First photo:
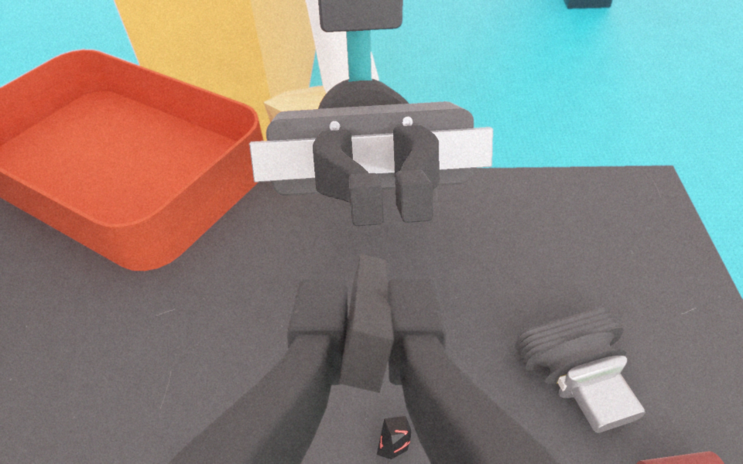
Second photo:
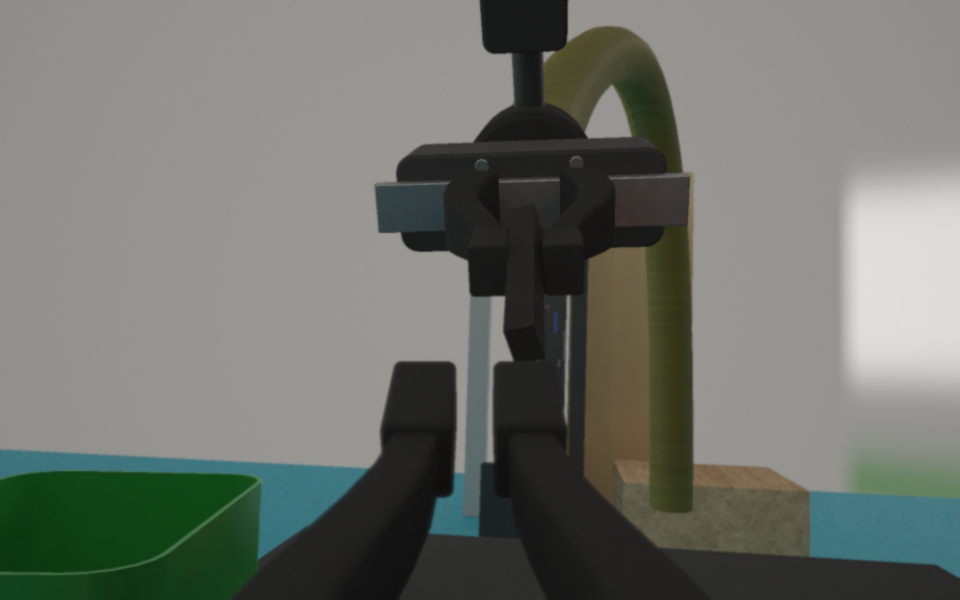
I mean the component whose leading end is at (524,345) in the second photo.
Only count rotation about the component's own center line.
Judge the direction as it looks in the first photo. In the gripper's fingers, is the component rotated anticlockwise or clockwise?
Clockwise
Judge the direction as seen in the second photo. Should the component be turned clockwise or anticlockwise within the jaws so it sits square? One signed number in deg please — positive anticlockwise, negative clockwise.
-14
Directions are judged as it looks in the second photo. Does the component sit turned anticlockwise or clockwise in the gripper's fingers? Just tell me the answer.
Anticlockwise
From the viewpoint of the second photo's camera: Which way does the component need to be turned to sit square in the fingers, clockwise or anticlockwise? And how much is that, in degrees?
Clockwise, 14°
